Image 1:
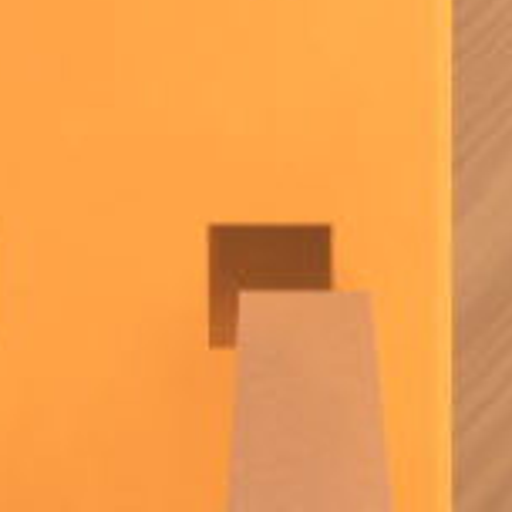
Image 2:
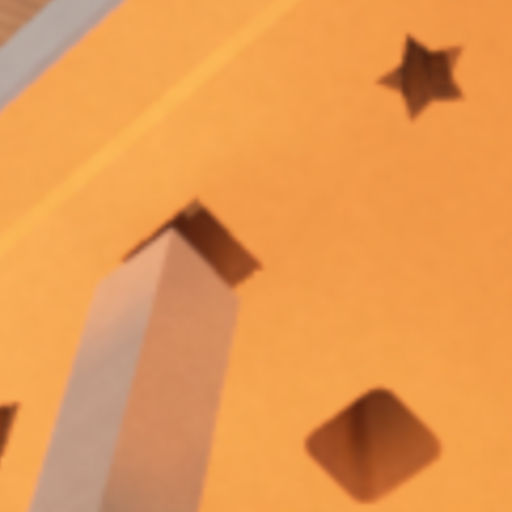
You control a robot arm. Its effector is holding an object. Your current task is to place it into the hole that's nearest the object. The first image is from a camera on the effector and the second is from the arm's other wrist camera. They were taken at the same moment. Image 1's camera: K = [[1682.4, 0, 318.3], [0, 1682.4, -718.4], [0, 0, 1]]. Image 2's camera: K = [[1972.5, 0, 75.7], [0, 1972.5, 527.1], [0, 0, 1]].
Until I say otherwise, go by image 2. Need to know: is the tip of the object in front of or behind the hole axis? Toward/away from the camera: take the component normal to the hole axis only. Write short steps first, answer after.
Image 2: tip at [168, 291], hole at [192, 263]
Image 1: tip at [305, 361], hole at [269, 287]
Let g be the gap along the axis, d the offset away from image 2's camera, and s the offset to the right in image 2
s ≈ -2.6 mm
In image 2 it looks 3.1 mm out along the axis: 0.44 g + 0.9 d + 0.01 s = 3.1
In image 1 it looks 5.6 mm out along the axis: 0.51 g - 0.55 d + 0.66 s = 5.6
Solving: g = 11.8 mm, d = -2.3 mm
Answer: In front
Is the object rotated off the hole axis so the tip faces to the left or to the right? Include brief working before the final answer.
Tip at [168, 291]
30 mm back along its center line: [129, 445]
If it were straight, that would be at [164, 427]
The difference has a component of 33.8 px to the left
At about 9.8 px/mm, that's 33.8 / 9.8 = 3.4 mm
Its rear end leans asin(3.4 / 30) = 7° that way, so its tip points to the right
Answer: Right
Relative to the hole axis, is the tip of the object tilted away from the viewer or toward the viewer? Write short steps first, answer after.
Tip at [168, 291]
30 mm back along its center line: [129, 445]
If it were straight, that would be at [164, 427]
The difference has a component of 21.2 px away from the viewer
At about 8.37 px/mm, that's 21.2 / 8.37 = 2.5 mm
Its rear end leans asin(2.5 / 30) = 5° that way, so its tip points toward the viewer
Answer: Toward
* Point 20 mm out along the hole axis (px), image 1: [263, 428]
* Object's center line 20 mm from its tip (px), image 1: [307, 488]
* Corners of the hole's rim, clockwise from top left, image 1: [207, 224], [332, 224], [332, 349], [207, 349]
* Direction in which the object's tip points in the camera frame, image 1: [-0.02, 0.14, 0.99]
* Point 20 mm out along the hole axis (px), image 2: [190, 344]
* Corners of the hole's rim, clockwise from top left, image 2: [120, 260], [196, 198], [263, 267], [187, 326]
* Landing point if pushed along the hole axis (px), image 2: [170, 245]
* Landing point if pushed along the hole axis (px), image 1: [306, 283]
